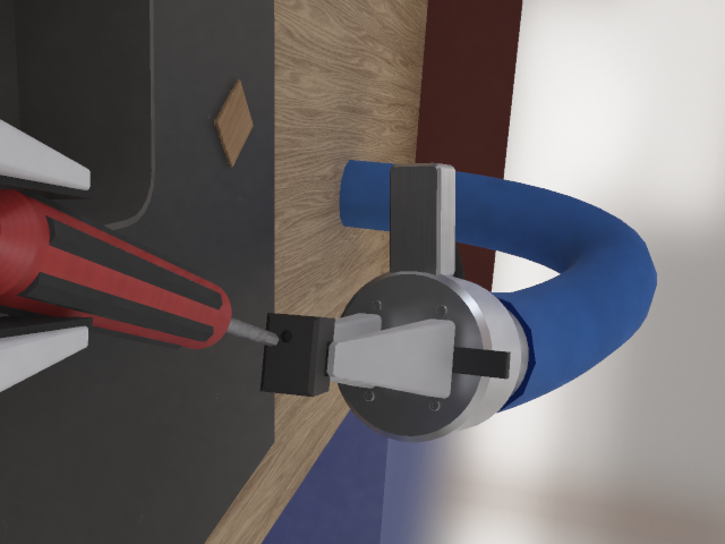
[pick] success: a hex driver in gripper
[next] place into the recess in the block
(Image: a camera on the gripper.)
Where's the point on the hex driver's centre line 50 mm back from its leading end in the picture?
(202, 316)

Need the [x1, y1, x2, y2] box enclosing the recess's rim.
[280, 330, 292, 342]

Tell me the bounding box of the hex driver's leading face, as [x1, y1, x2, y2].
[266, 333, 279, 346]

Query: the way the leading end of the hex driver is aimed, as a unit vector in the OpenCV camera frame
[0.18, 0.20, 0.96]

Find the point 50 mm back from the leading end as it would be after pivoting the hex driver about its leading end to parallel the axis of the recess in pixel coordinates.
(200, 343)

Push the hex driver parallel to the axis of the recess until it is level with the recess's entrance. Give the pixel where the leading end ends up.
(301, 338)

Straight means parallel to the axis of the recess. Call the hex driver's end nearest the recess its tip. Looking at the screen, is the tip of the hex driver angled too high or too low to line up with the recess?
Too low

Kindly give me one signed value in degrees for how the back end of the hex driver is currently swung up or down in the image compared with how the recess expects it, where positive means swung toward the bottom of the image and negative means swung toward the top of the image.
-7°

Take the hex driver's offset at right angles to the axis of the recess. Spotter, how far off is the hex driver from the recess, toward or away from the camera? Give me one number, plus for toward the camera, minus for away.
+5 mm

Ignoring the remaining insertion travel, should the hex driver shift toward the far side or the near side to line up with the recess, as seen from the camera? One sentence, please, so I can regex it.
It should shift toward the far side.

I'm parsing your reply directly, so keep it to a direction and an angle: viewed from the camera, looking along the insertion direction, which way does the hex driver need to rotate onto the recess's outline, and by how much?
clockwise 13°

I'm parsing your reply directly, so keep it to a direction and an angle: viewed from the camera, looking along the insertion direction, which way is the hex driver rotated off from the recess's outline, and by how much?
counterclockwise 13°

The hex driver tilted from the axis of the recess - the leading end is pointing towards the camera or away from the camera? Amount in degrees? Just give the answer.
Away, 1°

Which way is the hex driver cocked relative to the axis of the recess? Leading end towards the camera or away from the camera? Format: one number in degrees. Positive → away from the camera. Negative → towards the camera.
1
